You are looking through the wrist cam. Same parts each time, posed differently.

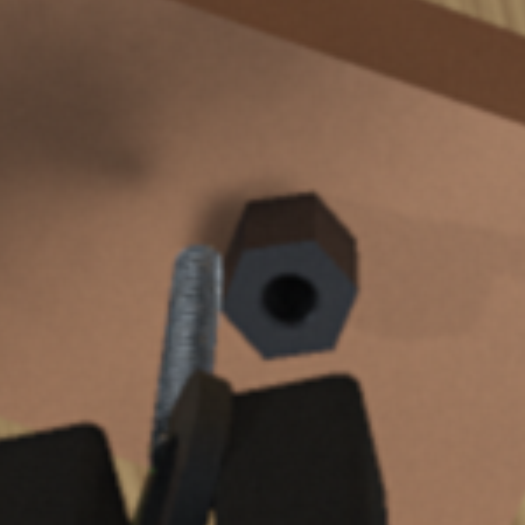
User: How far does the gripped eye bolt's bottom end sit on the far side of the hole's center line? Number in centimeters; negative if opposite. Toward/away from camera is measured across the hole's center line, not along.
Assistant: -0.61

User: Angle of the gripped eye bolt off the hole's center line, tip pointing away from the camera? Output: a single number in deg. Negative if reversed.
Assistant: 0

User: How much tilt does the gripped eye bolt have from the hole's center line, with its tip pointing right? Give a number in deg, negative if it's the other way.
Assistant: 0
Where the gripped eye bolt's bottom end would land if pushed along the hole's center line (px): x=202, y=228
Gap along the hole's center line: 0.63 cm

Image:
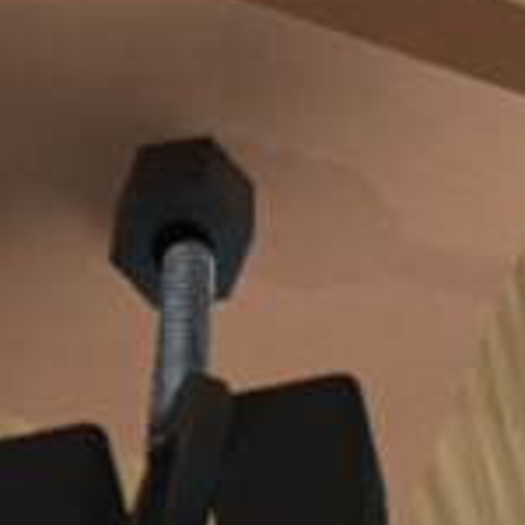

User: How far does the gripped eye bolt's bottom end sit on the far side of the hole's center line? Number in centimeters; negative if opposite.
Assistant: 0.11

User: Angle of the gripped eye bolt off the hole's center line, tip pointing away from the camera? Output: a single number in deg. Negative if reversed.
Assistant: 0

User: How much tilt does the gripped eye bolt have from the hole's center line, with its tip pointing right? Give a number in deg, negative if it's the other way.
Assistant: 0
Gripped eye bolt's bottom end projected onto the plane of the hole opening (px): x=189, y=262
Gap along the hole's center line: 0.02 cm

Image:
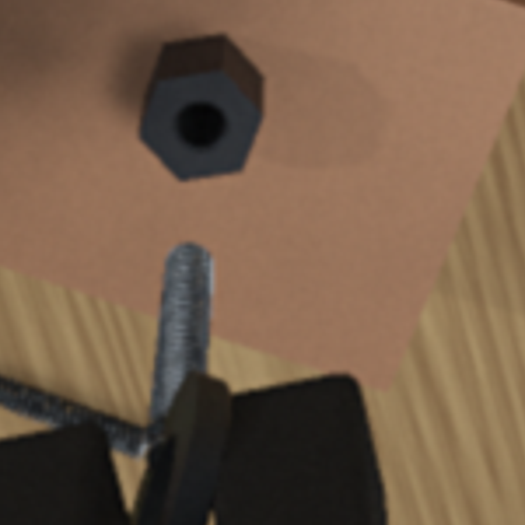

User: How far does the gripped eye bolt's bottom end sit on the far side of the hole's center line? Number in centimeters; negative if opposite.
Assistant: 0.00

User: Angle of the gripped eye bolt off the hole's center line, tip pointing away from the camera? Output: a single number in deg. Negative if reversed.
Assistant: 0

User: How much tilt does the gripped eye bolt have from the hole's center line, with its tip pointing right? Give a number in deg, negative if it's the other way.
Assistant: 0
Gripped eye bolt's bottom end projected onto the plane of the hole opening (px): x=200, y=127
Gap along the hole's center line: 2.55 cm

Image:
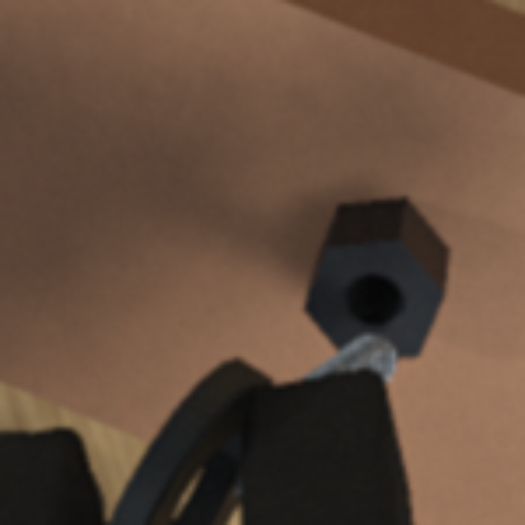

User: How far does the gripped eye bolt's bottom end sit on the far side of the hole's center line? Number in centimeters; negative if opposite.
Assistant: 0.12

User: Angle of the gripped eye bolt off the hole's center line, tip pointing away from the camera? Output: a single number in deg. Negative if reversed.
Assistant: 7

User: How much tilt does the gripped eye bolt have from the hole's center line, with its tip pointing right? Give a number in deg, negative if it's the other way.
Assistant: 18
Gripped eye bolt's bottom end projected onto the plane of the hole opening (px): x=381, y=318
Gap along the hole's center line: 0.70 cm
